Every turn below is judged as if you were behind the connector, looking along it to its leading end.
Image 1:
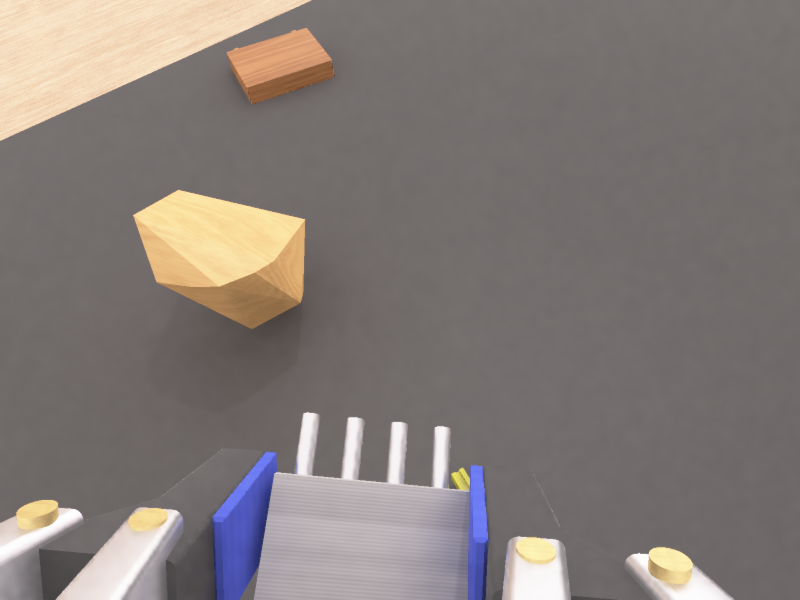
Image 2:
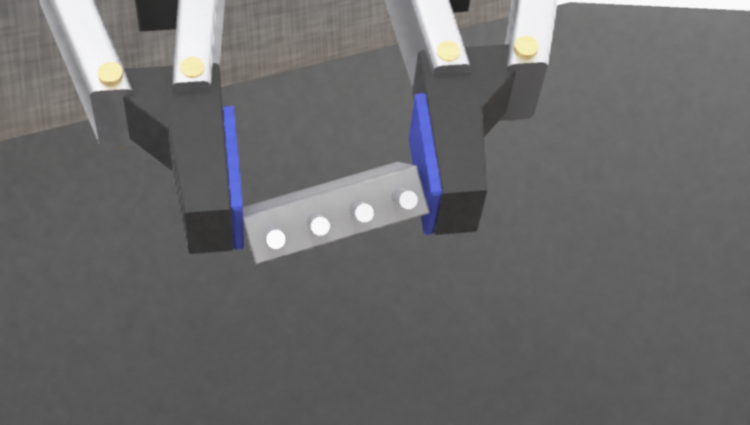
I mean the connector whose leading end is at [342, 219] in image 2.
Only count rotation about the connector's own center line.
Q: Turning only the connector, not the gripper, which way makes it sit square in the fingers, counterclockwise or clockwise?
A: Counterclockwise

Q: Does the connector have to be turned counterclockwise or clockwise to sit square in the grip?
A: Counterclockwise
